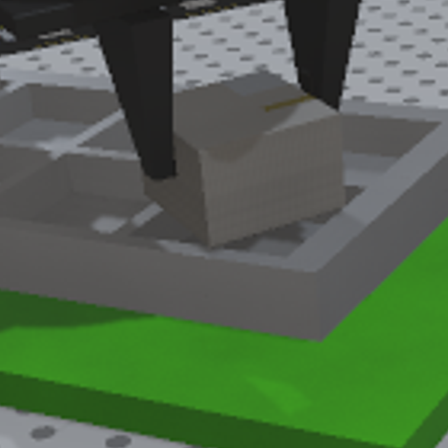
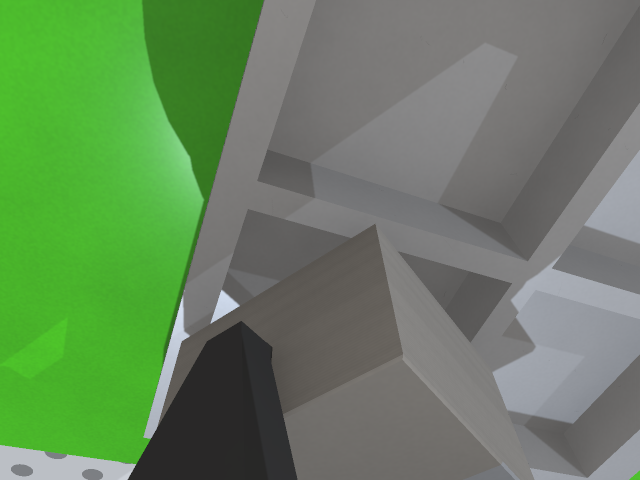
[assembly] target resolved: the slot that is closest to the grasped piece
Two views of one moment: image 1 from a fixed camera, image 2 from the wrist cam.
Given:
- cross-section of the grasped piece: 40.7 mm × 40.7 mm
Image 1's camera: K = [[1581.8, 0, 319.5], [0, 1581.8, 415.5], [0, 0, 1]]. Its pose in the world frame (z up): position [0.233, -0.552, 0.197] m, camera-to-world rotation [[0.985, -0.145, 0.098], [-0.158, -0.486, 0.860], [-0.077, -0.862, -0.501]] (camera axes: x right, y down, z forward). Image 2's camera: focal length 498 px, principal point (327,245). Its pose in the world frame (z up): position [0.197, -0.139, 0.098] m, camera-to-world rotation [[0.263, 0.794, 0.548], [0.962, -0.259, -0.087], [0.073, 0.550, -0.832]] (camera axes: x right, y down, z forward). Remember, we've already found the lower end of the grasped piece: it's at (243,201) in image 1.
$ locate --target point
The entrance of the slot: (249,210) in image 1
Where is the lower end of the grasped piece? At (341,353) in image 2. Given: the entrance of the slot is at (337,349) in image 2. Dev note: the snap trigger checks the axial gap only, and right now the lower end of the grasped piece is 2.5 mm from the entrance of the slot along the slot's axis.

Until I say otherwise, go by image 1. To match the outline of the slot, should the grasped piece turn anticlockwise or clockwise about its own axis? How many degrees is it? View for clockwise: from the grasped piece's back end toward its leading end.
33.5 degrees anticlockwise

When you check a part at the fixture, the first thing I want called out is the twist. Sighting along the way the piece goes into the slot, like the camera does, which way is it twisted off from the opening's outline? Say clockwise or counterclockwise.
clockwise

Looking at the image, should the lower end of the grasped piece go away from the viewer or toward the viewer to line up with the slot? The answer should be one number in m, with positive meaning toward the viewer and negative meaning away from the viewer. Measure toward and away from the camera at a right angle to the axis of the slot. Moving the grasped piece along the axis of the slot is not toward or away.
0.0009

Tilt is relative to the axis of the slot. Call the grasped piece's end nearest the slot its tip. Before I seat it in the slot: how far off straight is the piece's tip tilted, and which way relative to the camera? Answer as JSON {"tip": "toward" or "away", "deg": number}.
{"tip": "away", "deg": 2.4}

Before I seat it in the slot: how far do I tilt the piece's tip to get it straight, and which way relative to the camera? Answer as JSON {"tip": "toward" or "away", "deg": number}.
{"tip": "toward", "deg": 2.4}
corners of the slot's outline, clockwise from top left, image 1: (127,235), (217,169), (367,187), (286,257)
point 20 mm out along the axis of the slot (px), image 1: (242,141)
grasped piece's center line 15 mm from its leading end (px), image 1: (238,150)
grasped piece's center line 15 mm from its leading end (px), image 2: (347,424)
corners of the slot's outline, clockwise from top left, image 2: (247,208), (512,283), (398,445), (182,408)
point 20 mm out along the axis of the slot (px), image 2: (348,442)
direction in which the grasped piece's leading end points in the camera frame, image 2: [-0.03, -0.57, 0.82]
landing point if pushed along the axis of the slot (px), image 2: (340,343)
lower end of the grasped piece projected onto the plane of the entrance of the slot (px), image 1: (244,210)
